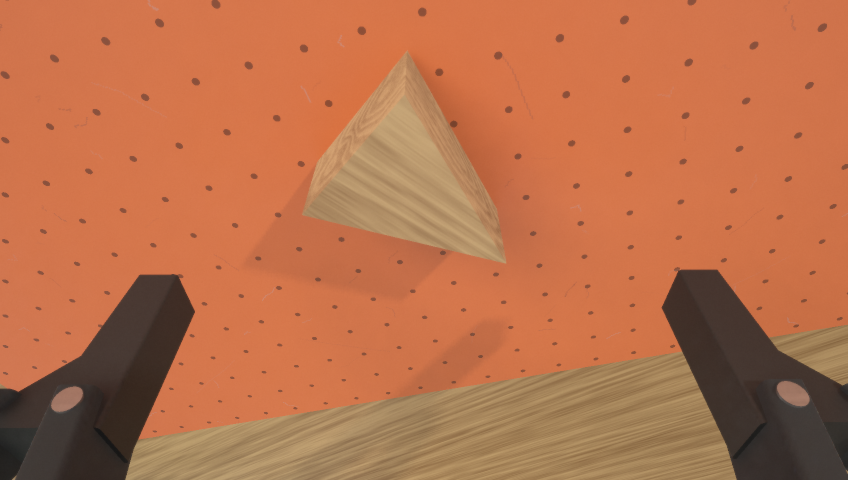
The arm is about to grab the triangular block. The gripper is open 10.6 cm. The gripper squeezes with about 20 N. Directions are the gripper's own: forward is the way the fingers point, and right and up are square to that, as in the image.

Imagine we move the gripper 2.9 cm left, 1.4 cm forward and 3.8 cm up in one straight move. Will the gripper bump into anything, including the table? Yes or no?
No

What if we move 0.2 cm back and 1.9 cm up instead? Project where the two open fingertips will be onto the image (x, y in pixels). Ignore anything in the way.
(150, 234) and (705, 228)
